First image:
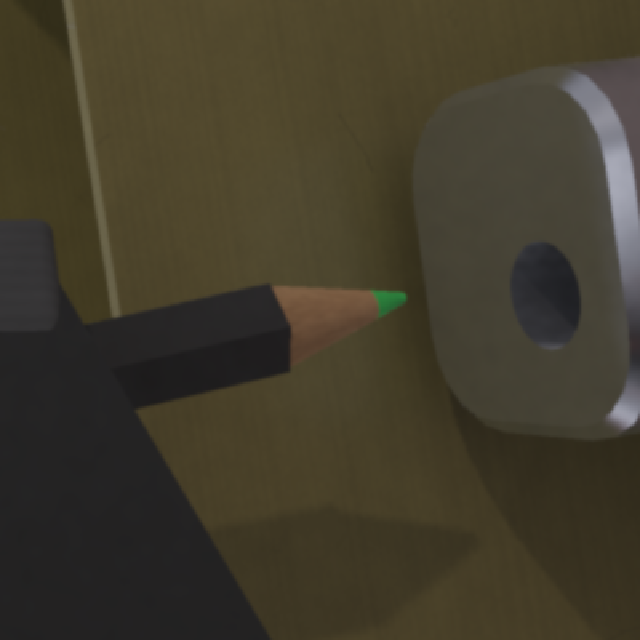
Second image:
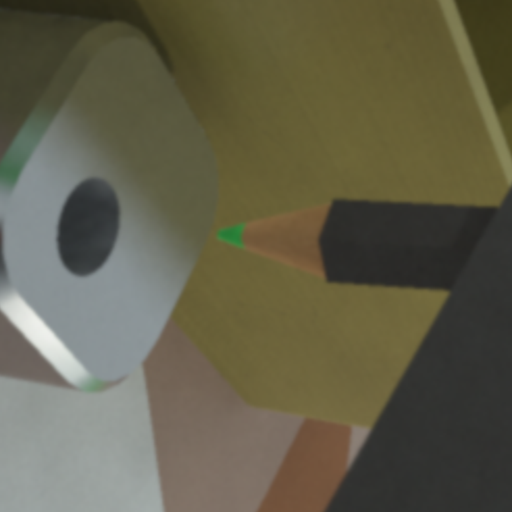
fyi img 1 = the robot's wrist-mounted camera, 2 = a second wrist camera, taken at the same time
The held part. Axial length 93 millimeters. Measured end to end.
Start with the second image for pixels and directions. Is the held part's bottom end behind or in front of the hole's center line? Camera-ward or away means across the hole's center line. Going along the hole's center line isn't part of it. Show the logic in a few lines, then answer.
The second image: leading end at (219,234), hole at (89,226)
The first image: leading end at (403,297), hole at (544,295)
Let g be the gap along the axis, d the offset away from the second image's camera, and s the offset downward in the second image
s ≈ -1.2 mm
In the second image it looks 11.9 mm out along the axis: 0.82 g + 0.57 d = 11.9
In the first image it looks -1.7 mm across the axis (down is positive): -0.9 d - 0.44 s = -1.7
Solving: g = 12.8 mm, d = 2.5 mm
Answer: Behind
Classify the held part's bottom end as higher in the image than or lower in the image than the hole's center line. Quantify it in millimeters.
Higher, 1.2 mm
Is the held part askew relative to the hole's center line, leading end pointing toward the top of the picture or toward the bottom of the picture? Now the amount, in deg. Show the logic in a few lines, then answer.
Leading end at (219,234)
20 mm back along its center line: (406,245)
If it were straight, that would be at (408,262)
The difference has a component of 16.2 px toward the top of the picture
At about 10.68 px/mm, that's 16.2 / 10.68 = 1.5 mm
Its back end leans asin(1.5 / 20) = 4° that way, so its leading end points toward the bottom of the picture
Answer: Down, 4°
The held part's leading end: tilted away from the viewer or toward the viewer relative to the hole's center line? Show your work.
If it were straight, the held part would be seen about 60° from end-on
It's seen about 57° from end-on
Its back end leans 60 - 57 = 3° toward the viewer, so its leading end points away from the viewer
Answer: Away
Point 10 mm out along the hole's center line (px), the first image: (447,310)
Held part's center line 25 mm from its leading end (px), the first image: (145,357)
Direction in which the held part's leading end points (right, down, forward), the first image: [0.96, -0.21, 0.21]
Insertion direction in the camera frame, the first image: [0.96, -0.13, 0.25]
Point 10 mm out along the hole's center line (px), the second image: (178,240)
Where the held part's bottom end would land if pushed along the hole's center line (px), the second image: (106,217)
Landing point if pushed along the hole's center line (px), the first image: (526,279)
